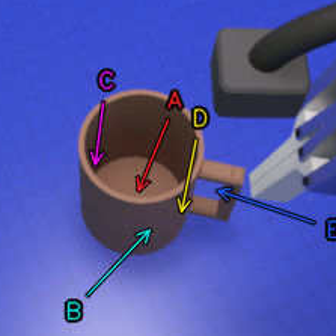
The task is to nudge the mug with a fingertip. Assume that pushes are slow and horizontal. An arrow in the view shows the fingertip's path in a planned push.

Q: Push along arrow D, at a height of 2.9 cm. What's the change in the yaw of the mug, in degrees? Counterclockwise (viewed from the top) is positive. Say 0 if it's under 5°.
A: -36
